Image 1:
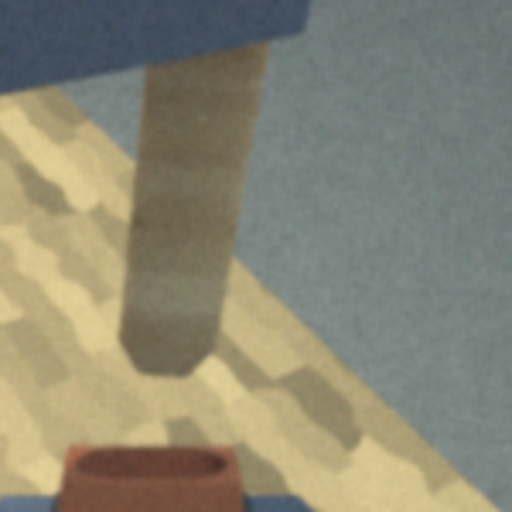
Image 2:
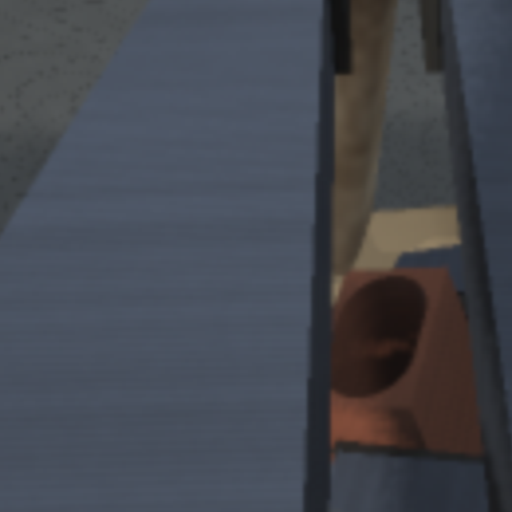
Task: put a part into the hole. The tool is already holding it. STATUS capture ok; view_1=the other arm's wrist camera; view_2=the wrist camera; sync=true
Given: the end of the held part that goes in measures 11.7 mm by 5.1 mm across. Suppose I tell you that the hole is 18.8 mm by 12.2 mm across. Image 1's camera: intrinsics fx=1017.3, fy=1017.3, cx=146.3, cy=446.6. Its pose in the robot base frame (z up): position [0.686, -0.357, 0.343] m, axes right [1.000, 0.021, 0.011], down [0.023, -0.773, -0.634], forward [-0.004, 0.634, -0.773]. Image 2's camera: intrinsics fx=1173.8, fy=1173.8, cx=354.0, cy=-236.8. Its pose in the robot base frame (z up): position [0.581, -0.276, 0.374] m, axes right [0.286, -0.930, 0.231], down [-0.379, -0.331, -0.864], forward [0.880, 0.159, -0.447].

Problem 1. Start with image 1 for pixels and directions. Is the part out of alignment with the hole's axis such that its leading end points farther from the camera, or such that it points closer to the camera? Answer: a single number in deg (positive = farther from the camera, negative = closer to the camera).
+22.8
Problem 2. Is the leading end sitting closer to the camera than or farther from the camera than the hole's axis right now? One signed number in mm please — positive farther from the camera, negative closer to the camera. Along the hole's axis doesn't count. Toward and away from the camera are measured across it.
+1
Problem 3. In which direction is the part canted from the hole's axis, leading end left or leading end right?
left
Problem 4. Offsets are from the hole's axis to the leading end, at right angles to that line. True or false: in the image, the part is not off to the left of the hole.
True
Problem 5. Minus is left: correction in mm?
-1 mm
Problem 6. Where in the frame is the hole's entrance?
(151, 462)
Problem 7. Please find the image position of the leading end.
(163, 369)
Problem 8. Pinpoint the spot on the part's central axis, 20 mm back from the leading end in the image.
(184, 219)
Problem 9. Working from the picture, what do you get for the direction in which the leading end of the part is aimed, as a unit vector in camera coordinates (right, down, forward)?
[-0.10, 0.75, 0.65]
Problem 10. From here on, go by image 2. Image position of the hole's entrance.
(375, 333)
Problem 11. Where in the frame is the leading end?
(343, 255)
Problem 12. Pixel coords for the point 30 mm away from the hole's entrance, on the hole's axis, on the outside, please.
(297, 144)
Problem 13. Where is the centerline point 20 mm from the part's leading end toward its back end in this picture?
(358, 121)
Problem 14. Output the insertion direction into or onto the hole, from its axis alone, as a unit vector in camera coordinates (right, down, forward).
[0.32, 0.90, 0.31]
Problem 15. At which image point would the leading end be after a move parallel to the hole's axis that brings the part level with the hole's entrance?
(371, 324)
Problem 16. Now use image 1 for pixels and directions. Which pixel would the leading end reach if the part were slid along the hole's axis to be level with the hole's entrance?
(162, 460)
